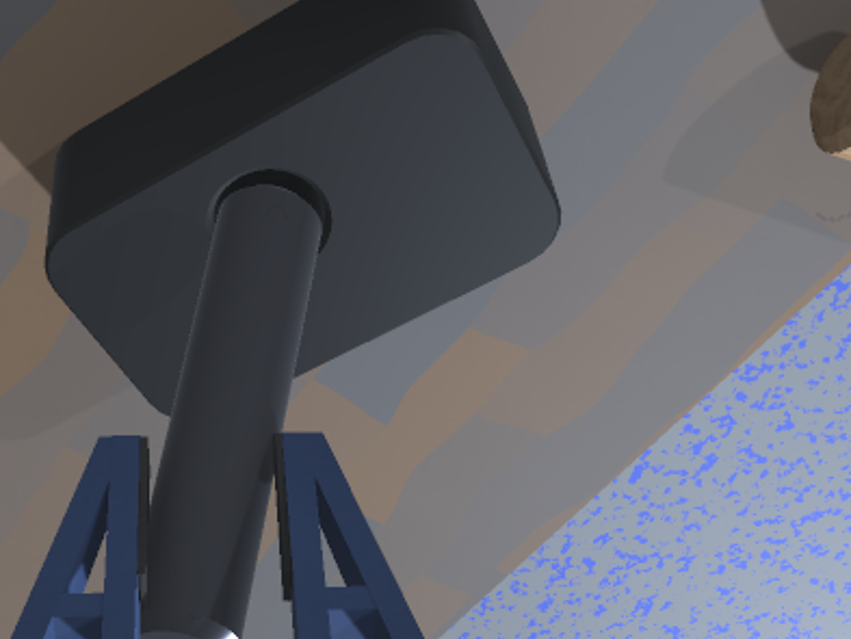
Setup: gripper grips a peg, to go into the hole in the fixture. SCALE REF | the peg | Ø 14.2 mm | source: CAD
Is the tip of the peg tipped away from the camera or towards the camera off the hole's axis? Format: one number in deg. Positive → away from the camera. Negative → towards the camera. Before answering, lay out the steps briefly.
Tip at (272, 211)
50 mm back along its center line: (203, 531)
If it were straight, that would be at (292, 452)
The difference has a component of 91.6 px away from the camera
At about 6.32 px/mm, that's 91.6 / 6.32 = 14.5 mm
Its rear end leans asin(14.5 / 50) = 17° that way, so its tip points towards the camera
Answer: -17
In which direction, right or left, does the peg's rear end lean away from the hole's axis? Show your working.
Tip at (272, 211)
50 mm back along its center line: (203, 531)
If it were straight, that would be at (292, 452)
The difference has a component of 98.0 px left
At about 8.52 px/mm, that's 98.0 / 8.52 = 11.5 mm
Its rear end leans asin(11.5 / 50) = 13° that way, so its tip points right
Answer: left
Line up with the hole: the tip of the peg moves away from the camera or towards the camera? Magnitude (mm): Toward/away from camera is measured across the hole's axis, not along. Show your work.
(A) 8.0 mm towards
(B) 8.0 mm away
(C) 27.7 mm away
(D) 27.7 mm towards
Tip at (272, 211), hole at (269, 223)
Gap along the axis ≈ 9.7 mm
Pushed straight in, it lands at (269, 173)
Its miss has a component of 49.3 px towards the camera
Scale that way ≈ 6.2 px/mm
Offset = 49.3 / 6.2 = 8.0 mm
Answer: B
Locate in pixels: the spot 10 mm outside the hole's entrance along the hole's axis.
(272, 262)
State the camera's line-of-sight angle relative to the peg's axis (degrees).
51°
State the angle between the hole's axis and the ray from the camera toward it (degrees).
32°
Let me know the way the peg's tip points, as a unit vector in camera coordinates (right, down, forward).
[0.16, -0.89, 0.43]
